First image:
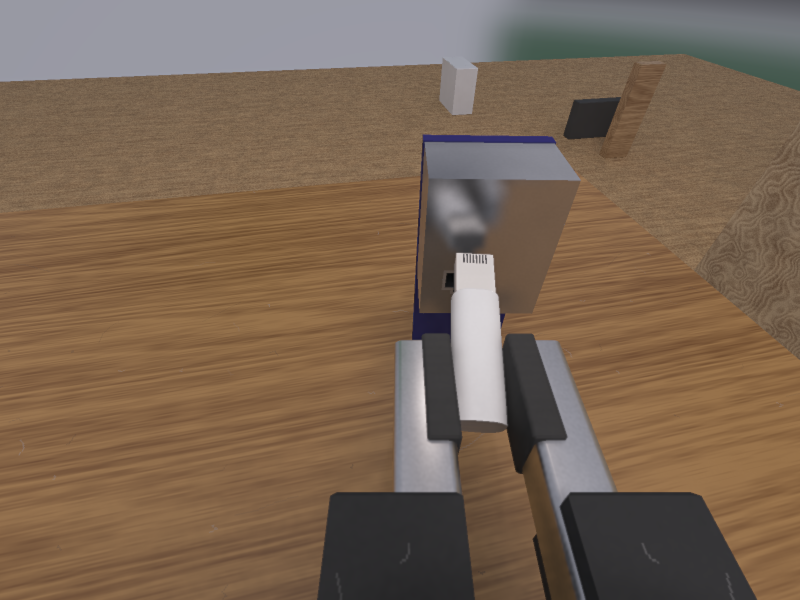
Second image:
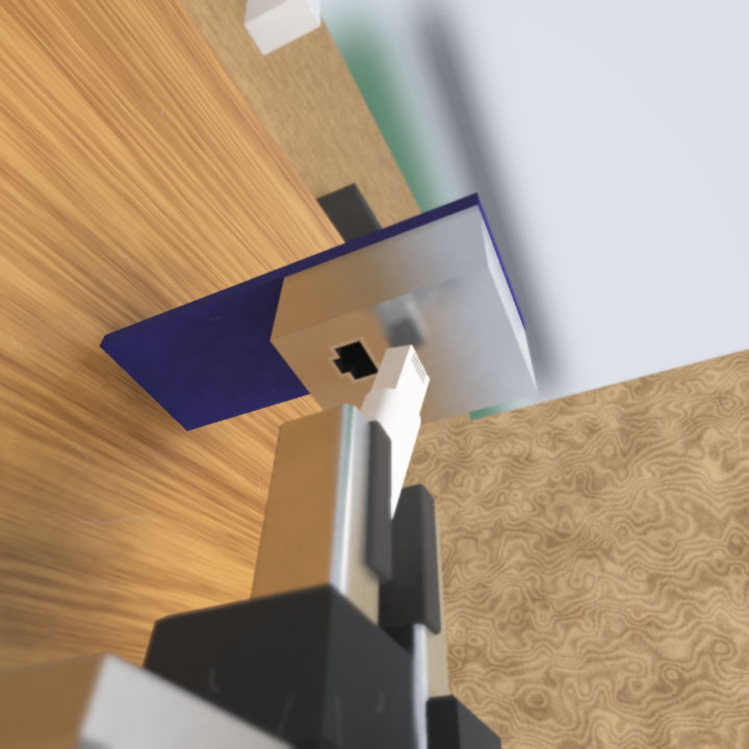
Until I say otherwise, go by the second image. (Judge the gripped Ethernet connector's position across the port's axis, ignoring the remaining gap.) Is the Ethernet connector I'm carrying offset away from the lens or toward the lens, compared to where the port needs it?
It's offset toward the lens.
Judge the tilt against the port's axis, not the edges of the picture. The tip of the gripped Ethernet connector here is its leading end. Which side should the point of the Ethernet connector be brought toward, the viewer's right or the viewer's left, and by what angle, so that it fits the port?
The viewer's left, 14°
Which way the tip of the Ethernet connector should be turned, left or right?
It should be turned to the left.
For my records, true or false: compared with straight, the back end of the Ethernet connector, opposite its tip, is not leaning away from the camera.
False
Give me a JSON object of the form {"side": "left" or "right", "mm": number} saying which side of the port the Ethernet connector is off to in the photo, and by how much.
{"side": "right", "mm": 13}
